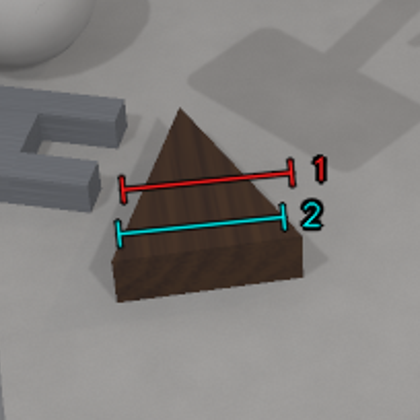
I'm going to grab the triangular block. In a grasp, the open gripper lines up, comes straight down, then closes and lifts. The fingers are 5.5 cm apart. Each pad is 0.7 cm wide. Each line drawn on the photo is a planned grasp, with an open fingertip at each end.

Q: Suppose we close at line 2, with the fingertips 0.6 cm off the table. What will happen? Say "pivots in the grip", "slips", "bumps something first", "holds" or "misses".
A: holds
